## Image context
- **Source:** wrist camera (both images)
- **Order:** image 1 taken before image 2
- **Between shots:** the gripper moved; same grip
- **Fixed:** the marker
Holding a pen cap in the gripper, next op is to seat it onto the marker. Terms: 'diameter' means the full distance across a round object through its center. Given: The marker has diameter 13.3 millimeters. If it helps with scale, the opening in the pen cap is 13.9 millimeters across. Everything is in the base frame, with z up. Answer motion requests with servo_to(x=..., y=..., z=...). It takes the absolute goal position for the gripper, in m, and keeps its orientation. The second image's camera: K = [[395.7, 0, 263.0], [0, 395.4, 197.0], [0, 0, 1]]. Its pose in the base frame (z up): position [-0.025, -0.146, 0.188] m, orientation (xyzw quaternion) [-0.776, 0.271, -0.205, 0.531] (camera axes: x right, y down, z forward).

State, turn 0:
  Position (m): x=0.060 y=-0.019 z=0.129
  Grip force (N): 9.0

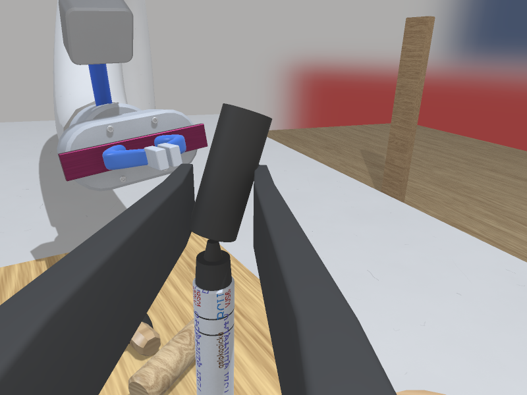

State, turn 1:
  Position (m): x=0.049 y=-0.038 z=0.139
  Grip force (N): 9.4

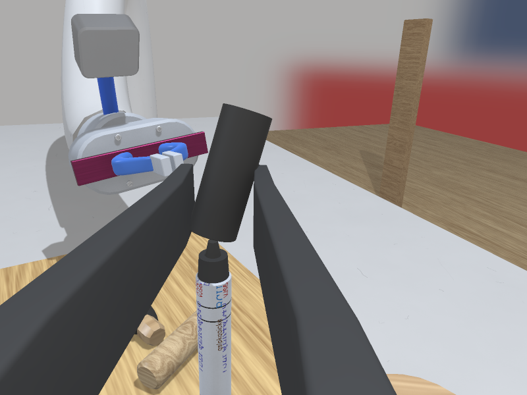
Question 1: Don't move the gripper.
servo_to(x=0.049, y=-0.038, z=0.139)

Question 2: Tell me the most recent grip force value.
9.4 N
